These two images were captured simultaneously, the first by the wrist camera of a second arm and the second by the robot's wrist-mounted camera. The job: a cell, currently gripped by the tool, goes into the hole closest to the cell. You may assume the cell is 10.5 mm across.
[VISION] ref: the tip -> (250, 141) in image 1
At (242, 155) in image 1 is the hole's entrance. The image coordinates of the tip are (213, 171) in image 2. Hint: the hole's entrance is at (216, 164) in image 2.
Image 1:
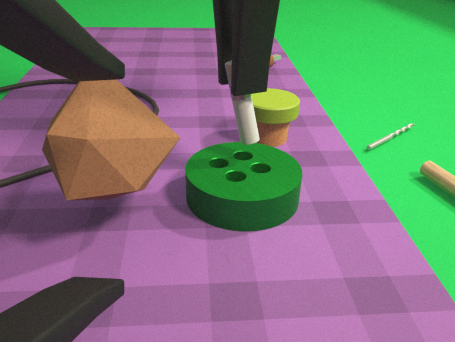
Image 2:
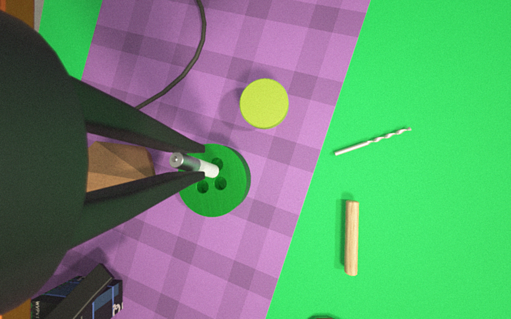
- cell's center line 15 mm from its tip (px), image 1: (245, 115)
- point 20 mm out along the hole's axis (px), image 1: (244, 123)
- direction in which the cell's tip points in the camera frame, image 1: [0.20, 0.90, 0.39]
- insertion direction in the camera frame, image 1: [-0.03, 0.86, 0.51]
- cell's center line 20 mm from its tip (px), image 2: (198, 166)
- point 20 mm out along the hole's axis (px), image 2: (206, 164)
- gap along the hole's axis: 11.0 mm
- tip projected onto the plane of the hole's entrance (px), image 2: (218, 170)
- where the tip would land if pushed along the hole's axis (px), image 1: (249, 159)
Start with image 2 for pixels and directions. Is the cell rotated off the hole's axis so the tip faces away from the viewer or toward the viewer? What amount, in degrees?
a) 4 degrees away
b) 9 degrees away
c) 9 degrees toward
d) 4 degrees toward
c
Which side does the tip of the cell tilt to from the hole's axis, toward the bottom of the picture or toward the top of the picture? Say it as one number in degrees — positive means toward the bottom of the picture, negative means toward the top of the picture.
12
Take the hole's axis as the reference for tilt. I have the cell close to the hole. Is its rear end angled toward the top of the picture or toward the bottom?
Top
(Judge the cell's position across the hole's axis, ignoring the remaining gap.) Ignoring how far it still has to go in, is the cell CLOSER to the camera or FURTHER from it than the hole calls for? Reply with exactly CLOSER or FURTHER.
CLOSER
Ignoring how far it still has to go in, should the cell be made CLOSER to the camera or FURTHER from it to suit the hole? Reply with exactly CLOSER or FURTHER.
FURTHER
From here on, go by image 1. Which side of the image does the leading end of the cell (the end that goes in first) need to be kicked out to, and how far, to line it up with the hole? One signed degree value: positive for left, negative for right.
14°
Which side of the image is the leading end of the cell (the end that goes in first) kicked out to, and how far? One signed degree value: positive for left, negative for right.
-14°
